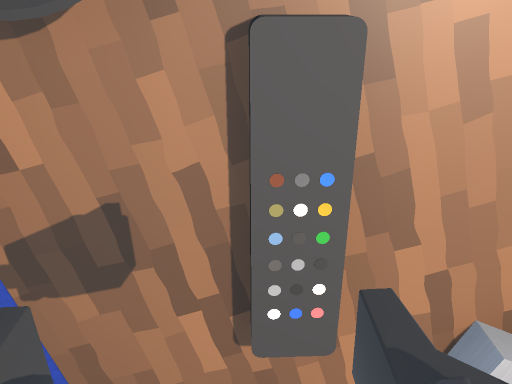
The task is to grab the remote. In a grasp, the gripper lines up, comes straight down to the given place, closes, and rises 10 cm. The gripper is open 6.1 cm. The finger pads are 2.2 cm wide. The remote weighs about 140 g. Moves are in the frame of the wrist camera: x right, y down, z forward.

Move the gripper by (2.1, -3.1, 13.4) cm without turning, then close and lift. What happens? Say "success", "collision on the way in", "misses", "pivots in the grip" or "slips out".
collision on the way in

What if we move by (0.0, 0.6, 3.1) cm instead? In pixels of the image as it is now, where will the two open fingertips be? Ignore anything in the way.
(100, 331) and (328, 319)
